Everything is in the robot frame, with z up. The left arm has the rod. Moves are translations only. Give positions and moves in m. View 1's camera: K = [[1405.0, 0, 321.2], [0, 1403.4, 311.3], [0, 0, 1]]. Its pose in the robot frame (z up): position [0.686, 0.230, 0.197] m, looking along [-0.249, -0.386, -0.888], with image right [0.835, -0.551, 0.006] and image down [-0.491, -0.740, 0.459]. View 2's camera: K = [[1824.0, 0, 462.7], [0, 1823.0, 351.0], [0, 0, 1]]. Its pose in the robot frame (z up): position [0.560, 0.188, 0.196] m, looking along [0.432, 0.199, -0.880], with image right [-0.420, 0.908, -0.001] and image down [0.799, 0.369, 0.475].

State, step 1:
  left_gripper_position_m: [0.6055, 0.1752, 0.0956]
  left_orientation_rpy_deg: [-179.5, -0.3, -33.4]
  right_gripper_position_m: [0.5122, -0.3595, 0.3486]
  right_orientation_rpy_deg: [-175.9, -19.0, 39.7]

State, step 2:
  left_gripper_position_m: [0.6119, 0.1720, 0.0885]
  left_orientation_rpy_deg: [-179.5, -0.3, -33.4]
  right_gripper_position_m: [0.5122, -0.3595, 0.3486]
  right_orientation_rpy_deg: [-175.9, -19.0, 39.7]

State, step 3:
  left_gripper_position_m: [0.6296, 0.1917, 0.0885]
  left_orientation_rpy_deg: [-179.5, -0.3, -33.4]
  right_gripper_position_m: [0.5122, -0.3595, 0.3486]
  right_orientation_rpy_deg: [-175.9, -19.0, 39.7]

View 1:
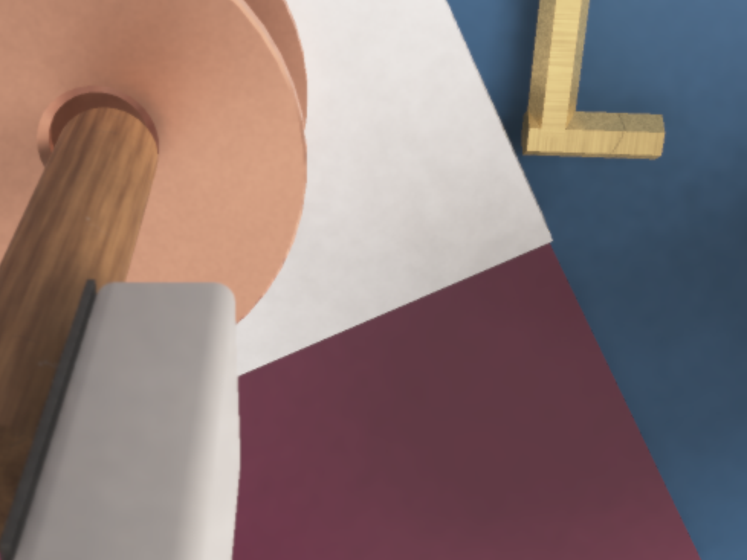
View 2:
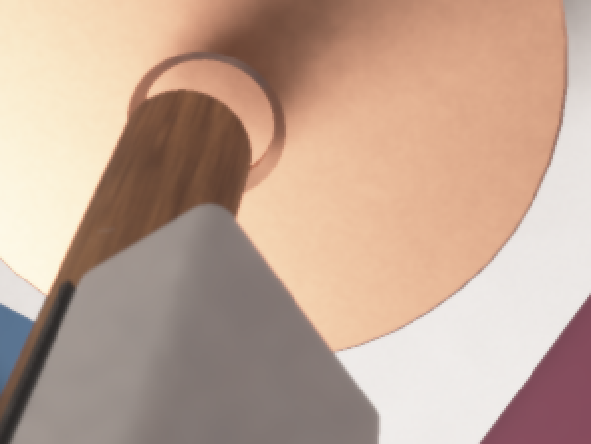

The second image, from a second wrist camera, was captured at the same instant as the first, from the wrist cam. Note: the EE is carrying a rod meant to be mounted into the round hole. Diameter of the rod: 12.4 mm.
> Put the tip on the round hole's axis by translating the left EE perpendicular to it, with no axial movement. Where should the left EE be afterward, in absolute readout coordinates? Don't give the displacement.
[0.6282, 0.1926, 0.0885]
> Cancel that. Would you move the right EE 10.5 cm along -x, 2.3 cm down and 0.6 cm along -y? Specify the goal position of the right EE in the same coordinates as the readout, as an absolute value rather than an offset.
[0.4072, -0.3655, 0.3256]
